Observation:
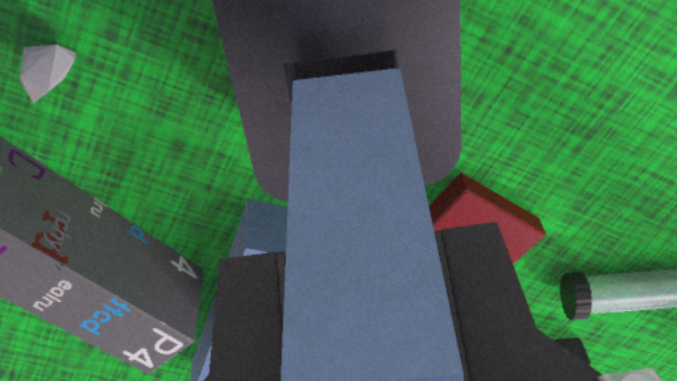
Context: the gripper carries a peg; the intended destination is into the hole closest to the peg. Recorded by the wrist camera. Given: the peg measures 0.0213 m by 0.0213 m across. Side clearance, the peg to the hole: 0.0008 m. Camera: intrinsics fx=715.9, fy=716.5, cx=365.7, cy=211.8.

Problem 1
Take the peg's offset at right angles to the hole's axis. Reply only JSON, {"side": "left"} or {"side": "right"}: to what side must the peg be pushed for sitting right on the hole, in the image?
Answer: {"side": "left"}

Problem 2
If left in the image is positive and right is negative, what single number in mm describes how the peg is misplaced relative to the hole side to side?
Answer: -1 mm

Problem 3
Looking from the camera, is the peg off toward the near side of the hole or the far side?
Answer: Near side

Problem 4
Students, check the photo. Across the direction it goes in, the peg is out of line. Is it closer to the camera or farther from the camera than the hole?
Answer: Closer

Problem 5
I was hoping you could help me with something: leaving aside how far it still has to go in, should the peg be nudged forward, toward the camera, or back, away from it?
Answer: back

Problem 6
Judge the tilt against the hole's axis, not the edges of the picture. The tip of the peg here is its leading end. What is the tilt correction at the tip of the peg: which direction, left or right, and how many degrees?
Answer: Left, 2°

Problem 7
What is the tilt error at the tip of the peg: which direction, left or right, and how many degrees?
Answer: Right, 2°
